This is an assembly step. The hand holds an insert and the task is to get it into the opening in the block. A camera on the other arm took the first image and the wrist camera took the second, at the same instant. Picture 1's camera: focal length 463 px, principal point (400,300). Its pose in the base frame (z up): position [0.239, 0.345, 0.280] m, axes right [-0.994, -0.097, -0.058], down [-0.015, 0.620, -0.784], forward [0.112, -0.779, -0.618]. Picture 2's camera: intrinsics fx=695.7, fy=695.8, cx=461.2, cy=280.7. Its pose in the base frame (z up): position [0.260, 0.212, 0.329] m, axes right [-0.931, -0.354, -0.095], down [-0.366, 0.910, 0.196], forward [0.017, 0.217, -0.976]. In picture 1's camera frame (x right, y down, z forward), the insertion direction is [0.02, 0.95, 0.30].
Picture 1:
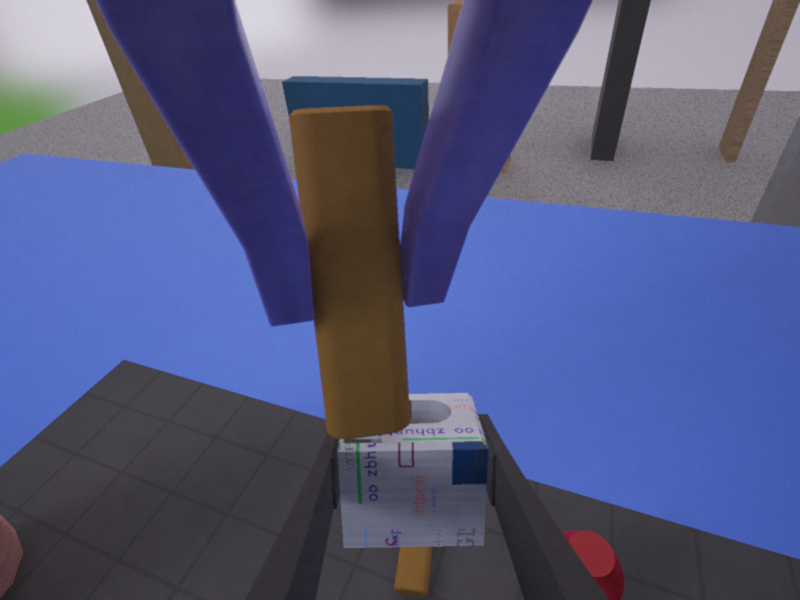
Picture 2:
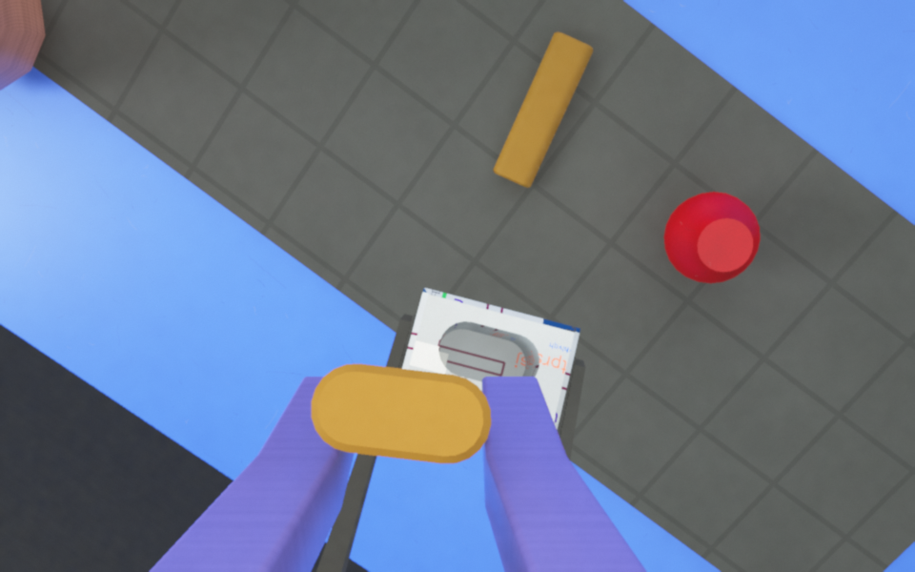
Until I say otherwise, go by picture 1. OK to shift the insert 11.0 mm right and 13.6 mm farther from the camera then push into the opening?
Not yet. Swing the insert's back end 2° right, pivoting on its leading end. Roll it 8° clockwise, as seen from its back end. Then make that move, and slide it straight in.

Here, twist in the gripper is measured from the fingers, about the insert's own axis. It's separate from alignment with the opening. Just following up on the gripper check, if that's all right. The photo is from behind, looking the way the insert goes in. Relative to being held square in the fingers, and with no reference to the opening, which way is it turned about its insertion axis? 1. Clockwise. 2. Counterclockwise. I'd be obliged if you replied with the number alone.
1

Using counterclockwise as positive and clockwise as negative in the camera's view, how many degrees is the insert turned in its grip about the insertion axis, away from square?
-7°

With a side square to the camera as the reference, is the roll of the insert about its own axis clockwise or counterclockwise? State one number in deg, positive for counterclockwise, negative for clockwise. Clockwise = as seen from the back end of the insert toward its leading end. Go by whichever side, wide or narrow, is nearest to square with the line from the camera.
2

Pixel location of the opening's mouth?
(409,411)

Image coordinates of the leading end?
(369,427)

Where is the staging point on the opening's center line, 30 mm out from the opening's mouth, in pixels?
(408,312)

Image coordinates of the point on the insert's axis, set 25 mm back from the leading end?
(361,336)

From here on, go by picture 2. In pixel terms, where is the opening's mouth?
(489,354)

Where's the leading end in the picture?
(429,402)

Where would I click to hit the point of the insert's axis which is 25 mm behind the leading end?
(423,404)

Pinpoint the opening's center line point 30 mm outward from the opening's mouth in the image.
(501,349)

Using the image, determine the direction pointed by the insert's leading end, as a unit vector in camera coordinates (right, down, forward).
[0.00, 0.16, 0.99]

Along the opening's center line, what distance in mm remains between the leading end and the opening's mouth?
4.0 mm

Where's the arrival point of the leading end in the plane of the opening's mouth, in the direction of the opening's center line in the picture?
(429,402)

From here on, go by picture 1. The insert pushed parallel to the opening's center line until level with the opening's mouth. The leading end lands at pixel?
(369,440)

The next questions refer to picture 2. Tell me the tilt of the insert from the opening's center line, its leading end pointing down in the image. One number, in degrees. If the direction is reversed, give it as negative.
1

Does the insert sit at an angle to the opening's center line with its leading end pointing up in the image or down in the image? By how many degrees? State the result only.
1° down

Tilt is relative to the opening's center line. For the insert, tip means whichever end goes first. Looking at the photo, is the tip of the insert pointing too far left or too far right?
It's pointing too far right.

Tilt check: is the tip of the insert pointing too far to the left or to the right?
right

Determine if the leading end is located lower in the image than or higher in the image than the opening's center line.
lower

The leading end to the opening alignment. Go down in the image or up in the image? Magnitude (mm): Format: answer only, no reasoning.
10.8 mm up
